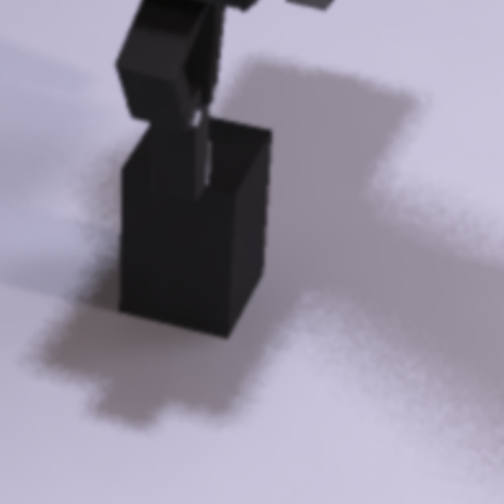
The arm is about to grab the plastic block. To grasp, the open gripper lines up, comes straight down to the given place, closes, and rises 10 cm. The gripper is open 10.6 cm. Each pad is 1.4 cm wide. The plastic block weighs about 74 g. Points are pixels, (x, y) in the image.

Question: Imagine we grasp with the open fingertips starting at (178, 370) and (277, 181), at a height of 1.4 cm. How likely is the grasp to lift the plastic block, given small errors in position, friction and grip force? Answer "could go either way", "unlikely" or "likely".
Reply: likely
